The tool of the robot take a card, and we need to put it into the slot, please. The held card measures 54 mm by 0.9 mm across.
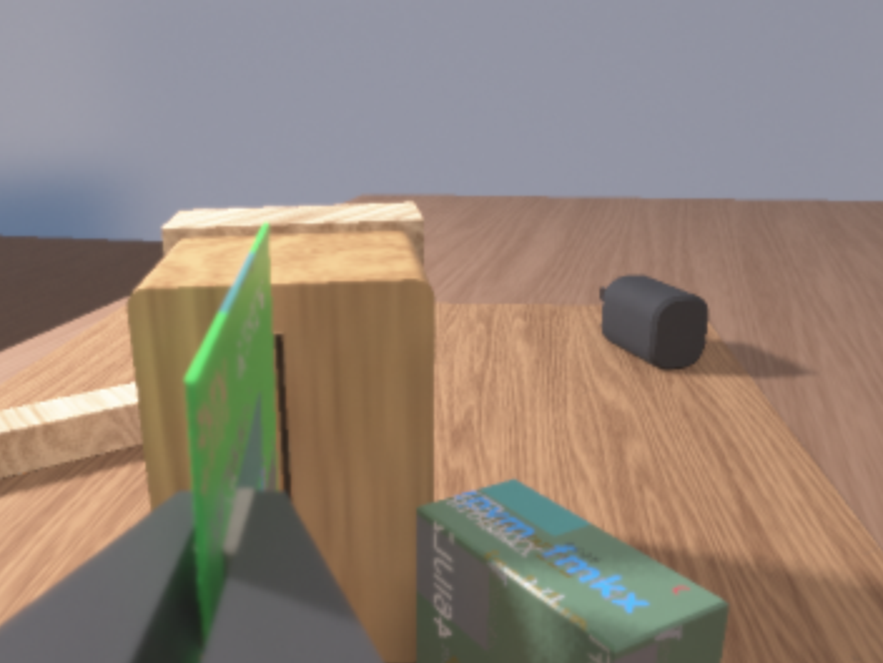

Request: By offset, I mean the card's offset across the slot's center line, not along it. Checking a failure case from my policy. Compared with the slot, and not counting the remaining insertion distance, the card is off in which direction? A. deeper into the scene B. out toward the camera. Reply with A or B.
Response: B
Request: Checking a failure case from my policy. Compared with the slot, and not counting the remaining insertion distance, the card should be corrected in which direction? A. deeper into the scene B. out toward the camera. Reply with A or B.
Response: A
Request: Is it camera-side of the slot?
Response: Yes.
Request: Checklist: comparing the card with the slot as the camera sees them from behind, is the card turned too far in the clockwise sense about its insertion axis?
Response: Yes
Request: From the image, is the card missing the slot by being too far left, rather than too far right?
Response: Yes
